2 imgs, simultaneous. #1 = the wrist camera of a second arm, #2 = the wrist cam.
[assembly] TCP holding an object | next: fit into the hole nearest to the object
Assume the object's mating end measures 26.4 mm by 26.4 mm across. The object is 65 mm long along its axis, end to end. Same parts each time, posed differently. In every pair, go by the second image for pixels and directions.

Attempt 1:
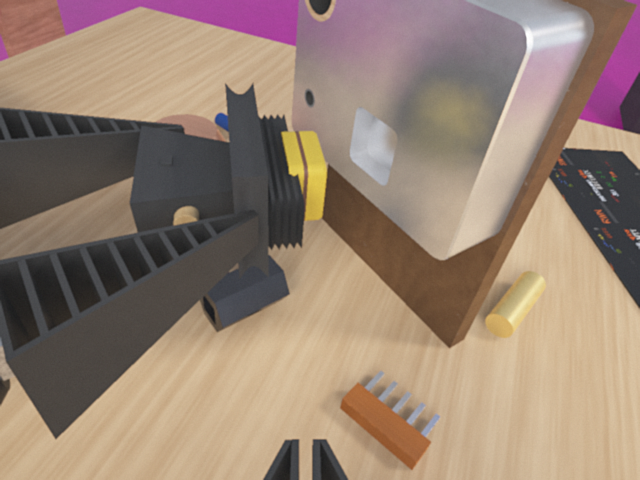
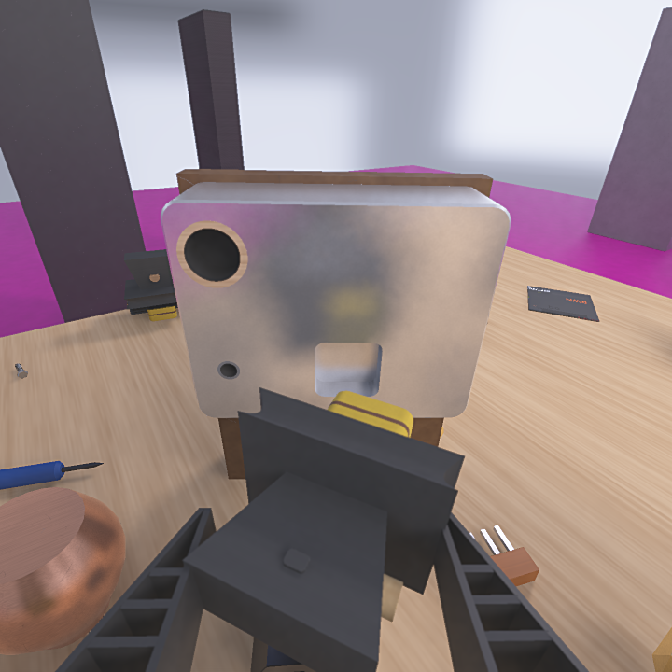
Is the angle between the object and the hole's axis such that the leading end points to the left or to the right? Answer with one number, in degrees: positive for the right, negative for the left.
24
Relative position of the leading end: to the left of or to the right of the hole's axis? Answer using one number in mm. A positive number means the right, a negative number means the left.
7
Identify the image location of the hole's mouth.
(347, 370)

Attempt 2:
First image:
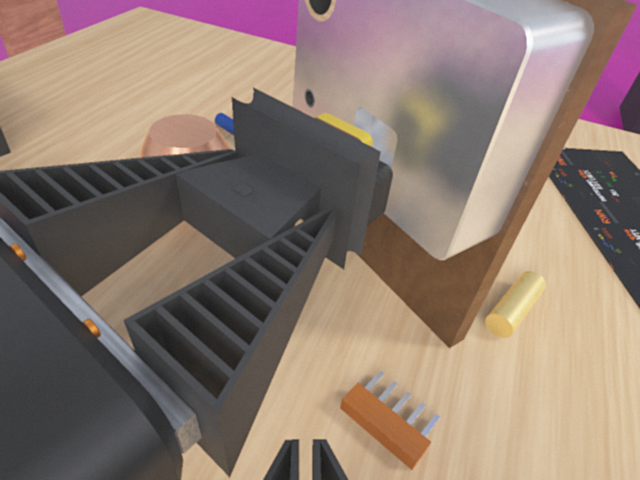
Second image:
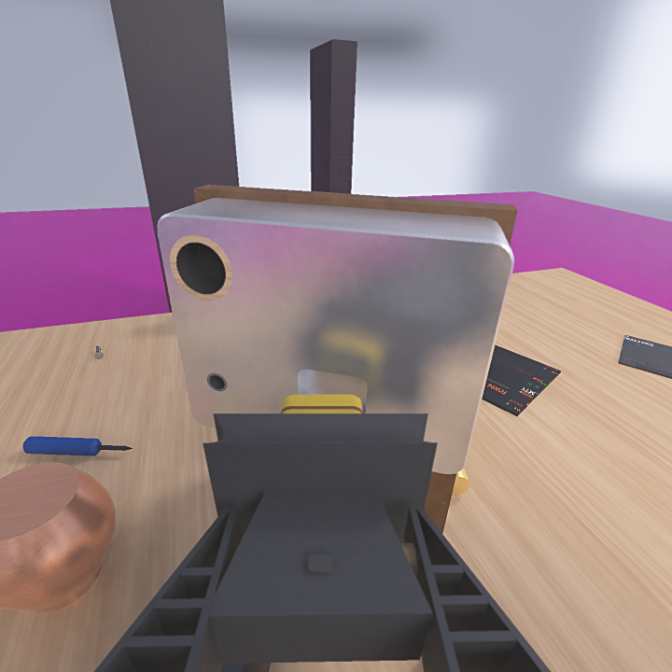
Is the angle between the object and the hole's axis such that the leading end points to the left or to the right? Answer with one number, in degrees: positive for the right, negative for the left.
-15
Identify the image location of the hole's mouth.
(331, 402)

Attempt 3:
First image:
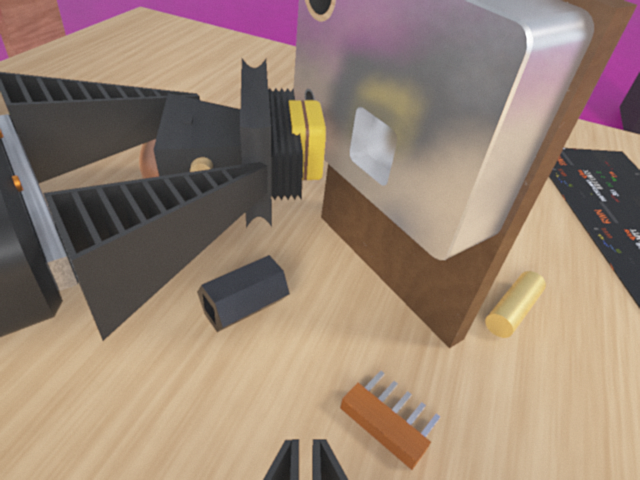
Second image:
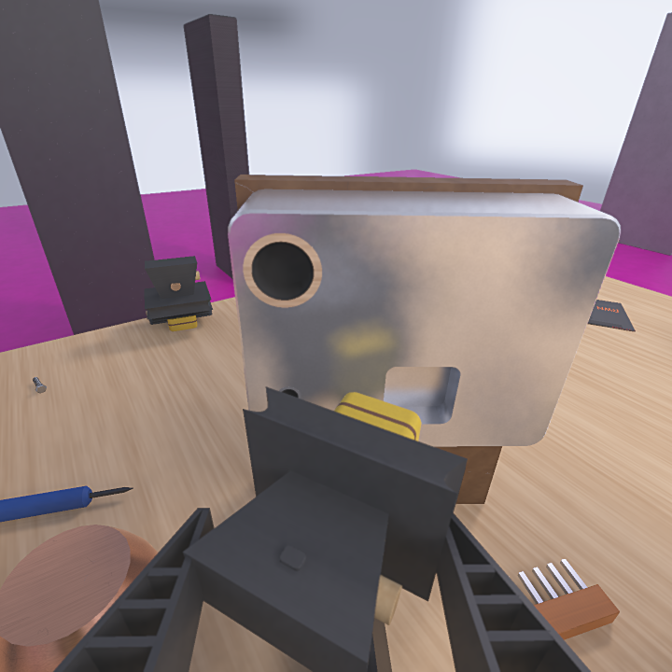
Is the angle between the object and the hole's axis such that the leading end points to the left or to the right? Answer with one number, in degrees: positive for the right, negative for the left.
28
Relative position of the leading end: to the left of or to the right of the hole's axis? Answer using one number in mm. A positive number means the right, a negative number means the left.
-16
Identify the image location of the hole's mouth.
(420, 396)

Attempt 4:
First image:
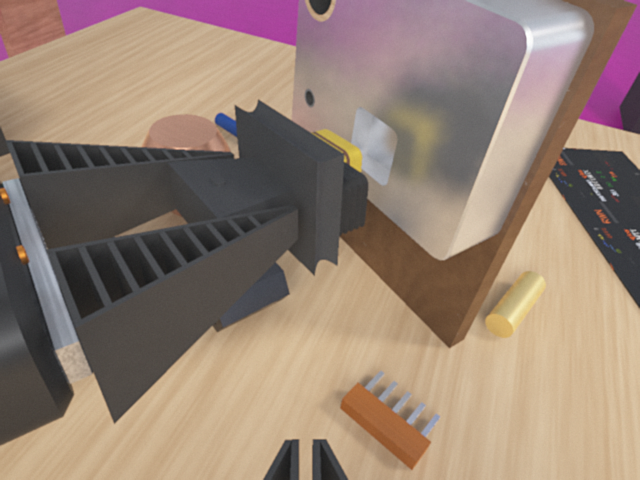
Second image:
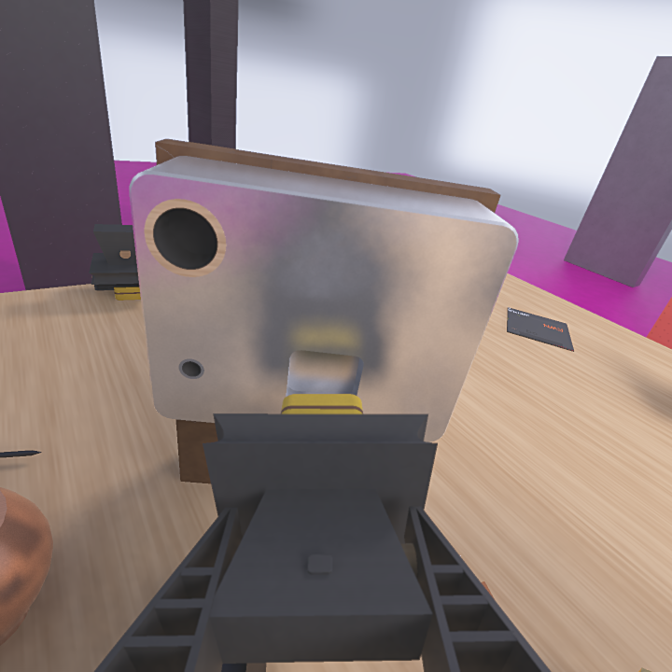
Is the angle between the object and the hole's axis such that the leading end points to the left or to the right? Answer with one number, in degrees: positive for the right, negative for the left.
0
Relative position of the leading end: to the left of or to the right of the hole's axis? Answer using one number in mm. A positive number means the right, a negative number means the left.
0
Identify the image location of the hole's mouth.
(323, 382)

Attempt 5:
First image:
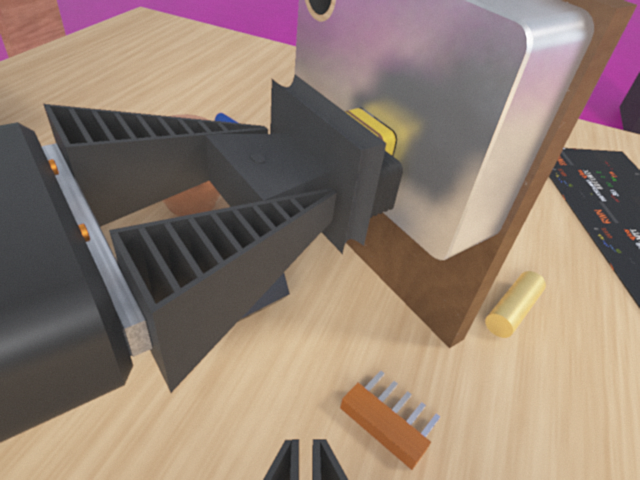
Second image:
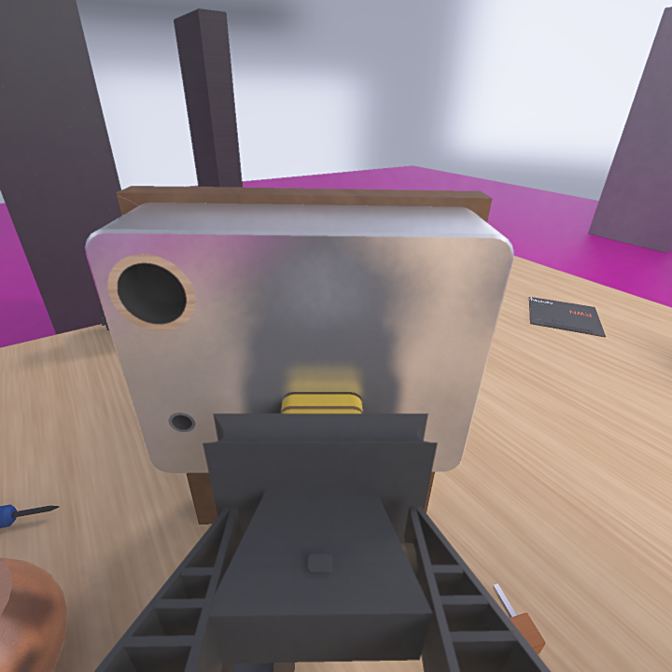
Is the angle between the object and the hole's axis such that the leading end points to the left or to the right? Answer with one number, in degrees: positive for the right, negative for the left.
0
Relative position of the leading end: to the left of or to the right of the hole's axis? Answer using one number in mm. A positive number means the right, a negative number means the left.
0
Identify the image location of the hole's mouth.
(322, 422)
